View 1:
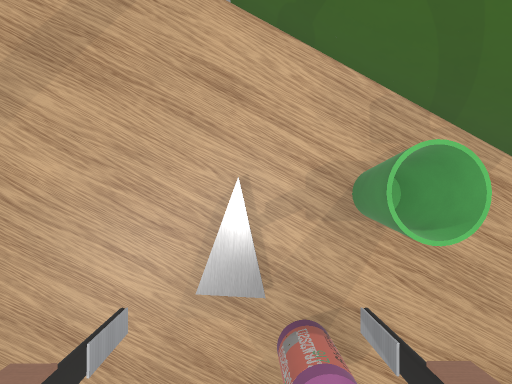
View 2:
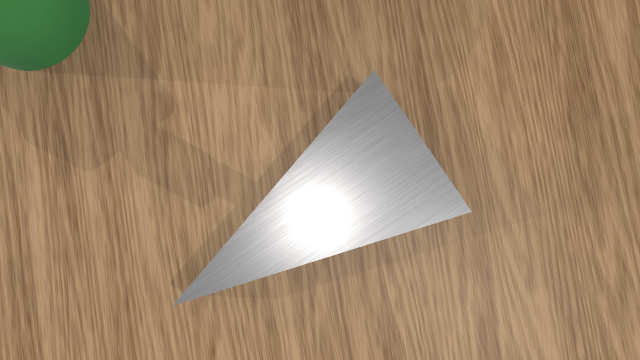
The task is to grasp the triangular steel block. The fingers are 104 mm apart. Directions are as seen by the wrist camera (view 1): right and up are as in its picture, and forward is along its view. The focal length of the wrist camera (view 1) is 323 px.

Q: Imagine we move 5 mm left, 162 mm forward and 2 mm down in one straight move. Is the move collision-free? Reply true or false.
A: true

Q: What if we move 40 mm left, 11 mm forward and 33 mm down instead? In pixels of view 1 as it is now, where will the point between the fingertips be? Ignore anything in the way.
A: (162, 381)

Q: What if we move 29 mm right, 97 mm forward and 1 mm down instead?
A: (288, 269)
